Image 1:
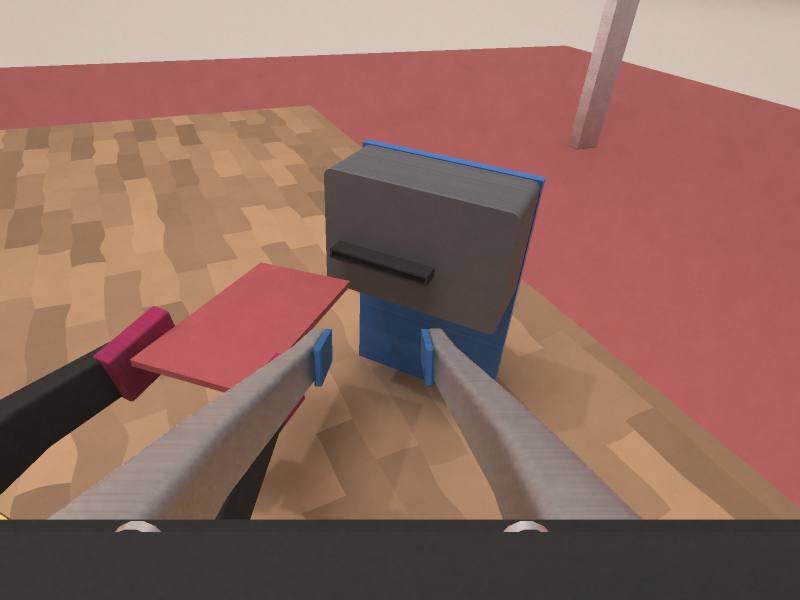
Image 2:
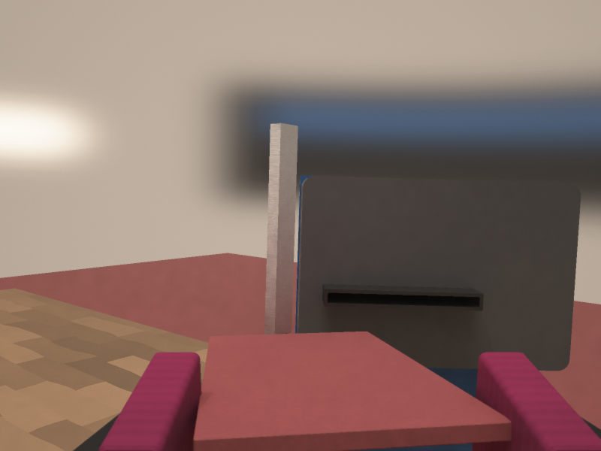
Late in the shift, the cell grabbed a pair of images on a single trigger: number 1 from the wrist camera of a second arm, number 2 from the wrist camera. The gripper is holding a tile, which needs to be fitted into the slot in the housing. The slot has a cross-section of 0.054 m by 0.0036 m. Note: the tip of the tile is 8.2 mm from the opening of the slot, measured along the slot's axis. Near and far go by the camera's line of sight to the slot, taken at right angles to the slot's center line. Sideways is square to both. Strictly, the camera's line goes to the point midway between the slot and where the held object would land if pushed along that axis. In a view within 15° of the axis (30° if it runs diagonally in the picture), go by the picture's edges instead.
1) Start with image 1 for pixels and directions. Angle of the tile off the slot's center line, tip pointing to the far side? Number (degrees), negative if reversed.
+9
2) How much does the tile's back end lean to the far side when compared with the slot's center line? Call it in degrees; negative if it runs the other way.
-9
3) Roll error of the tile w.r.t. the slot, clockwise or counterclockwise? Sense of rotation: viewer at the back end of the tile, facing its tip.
Counterclockwise
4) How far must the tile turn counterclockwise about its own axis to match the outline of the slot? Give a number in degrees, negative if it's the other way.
-2
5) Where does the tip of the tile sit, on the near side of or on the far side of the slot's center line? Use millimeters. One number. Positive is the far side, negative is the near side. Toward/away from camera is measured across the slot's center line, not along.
+34.6
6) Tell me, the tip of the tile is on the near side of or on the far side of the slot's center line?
Far side
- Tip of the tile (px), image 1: (304, 274)
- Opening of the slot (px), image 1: (376, 267)
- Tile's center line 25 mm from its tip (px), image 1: (282, 294)
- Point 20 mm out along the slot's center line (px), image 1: (358, 286)
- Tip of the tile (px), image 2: (289, 338)
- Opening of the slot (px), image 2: (403, 299)
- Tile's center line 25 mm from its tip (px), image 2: (299, 352)
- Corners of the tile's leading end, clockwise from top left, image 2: (209, 336), (366, 331), (367, 340), (209, 346)
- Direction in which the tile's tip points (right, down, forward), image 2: [-0.14, 0.03, 0.99]
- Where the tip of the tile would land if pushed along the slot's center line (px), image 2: (290, 332)
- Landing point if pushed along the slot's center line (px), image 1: (312, 267)
